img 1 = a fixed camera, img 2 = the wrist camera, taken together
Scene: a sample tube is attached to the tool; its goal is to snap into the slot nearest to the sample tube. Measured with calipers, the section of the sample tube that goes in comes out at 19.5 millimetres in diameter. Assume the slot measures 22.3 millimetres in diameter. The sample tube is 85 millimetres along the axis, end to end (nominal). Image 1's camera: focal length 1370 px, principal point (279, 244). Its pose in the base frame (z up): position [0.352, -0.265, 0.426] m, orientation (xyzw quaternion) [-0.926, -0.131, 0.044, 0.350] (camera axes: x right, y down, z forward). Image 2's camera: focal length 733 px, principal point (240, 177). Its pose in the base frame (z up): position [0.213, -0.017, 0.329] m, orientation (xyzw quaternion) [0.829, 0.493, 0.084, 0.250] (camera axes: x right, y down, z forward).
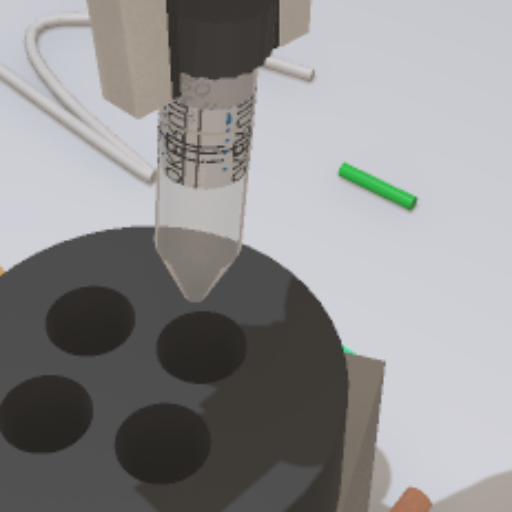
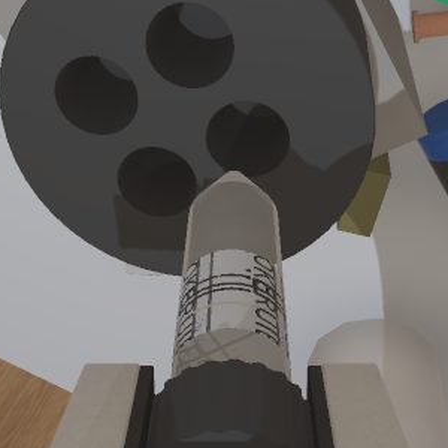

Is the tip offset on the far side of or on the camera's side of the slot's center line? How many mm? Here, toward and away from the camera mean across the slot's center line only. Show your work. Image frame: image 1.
Image 1: tip at (194, 294), slot at (201, 346)
Image 2: tip at (234, 179), slot at (247, 139)
Let g be the gap along the axis, d the offset away from image 1's camera, and s the offset to the right in image 1
s ≈ -1.0 mm
In image 1 it looks 12.2 mm out along the axis: 0.6 g + 0.8 d = 12.2
In image 2 it looks 9.8 mm out along the axis: 0.46 g - 0.78 d + 0.43 s = 9.8
Solving: g = 21.2 mm, d = -0.6 mm
Answer: camera's side, 0.6 mm

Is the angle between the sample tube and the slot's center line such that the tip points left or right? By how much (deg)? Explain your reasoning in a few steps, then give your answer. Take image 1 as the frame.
Tip at (194, 294)
50 mm back along its center line: (205, 129)
If it were straight, that would be at (186, 140)
The difference has a component of 19.9 px right
At about 4.87 px/mm, that's 19.9 / 4.87 = 4.1 mm
Its tail end leans asin(4.1 / 50) = 5° that way, so its tip points left
Answer: left, 5°

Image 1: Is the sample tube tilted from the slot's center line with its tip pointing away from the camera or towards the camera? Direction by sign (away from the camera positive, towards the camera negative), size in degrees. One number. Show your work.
If it were straight, the sample tube would be seen about 39° from end-on
It's seen about 43° from end-on
Its tail end leans 43 - 39 = 4° away from the camera, so its tip points towards the camera
Answer: -4

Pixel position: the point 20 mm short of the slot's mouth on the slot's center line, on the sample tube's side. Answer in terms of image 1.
(199, 295)

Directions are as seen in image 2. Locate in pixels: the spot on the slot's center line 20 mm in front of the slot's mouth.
(239, 178)

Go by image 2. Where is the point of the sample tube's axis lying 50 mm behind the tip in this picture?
(232, 320)

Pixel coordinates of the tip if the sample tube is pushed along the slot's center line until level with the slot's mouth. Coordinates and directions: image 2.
(243, 139)

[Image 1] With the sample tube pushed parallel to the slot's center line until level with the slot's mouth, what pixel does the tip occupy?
(197, 349)

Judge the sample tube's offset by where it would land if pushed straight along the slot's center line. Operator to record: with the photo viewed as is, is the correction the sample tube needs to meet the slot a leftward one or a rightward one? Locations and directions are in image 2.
Rightward

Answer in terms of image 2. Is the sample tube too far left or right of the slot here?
left
